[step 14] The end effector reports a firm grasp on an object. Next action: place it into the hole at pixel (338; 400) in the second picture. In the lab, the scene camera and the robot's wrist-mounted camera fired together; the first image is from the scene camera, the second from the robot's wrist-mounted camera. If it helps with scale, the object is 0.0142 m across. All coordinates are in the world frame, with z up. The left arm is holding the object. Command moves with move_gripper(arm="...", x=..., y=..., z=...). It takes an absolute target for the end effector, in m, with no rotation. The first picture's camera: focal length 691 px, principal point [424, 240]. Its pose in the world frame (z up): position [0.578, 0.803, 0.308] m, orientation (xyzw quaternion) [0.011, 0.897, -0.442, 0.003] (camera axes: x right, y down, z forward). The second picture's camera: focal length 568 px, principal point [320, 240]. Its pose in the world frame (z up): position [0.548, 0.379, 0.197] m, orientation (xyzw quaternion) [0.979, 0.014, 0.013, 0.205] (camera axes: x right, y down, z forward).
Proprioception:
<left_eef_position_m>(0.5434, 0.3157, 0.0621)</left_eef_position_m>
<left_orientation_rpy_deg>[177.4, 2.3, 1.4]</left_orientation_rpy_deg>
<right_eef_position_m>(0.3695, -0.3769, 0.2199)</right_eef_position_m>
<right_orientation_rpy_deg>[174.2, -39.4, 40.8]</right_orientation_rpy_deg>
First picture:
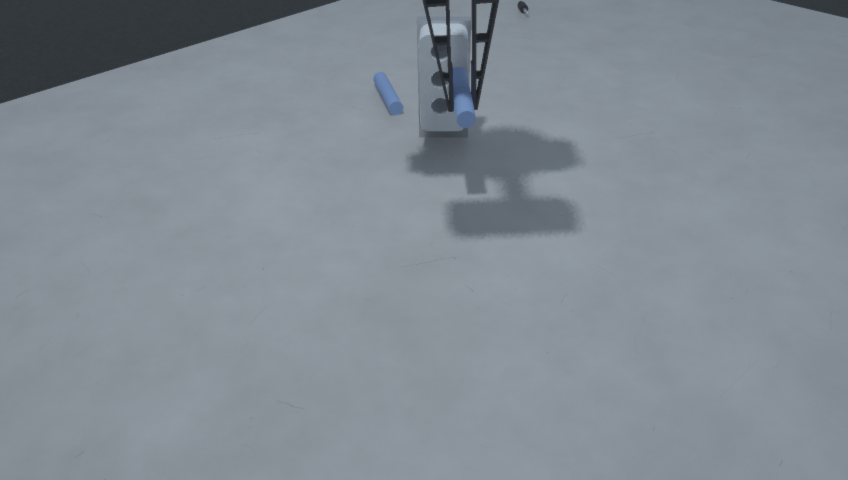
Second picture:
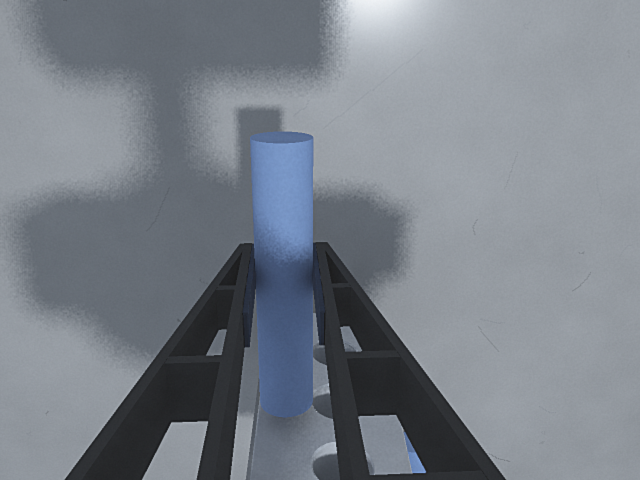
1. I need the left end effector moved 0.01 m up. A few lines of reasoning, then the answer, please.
Now at (0.5434, 0.3157, 0.0621)
Move by (0.0000, 0.0000, 0.0100)
x: 0.5434 + 0.0000 = 0.5434
y: 0.3157 + 0.0000 = 0.3157
z: 0.0621 + 0.0100 = 0.0721
Final answer: move_gripper(arm="left", x=0.5434, y=0.3157, z=0.0721)
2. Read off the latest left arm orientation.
[177.4, 2.3, 1.4]
